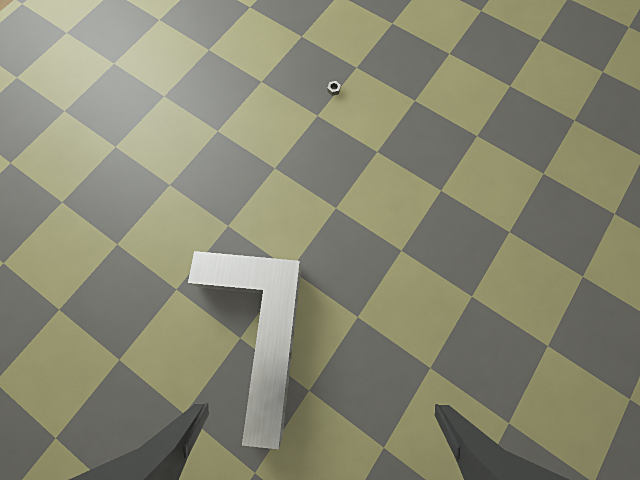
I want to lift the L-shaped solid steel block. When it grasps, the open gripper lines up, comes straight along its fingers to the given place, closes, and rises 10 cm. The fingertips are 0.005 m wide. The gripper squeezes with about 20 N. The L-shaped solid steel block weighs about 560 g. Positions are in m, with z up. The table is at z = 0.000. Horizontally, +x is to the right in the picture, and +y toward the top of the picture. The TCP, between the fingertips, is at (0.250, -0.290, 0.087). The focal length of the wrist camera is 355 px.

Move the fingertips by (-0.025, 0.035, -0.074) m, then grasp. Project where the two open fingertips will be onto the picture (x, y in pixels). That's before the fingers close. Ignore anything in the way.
(210, 327) and (356, 328)

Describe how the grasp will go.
It's held firmly, and lifts cleanly.

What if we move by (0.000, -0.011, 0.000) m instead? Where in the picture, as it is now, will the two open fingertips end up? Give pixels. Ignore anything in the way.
(206, 436) and (437, 438)

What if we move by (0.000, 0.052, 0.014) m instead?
(209, 278) and (434, 279)

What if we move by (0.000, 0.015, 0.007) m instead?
(206, 372) and (436, 373)
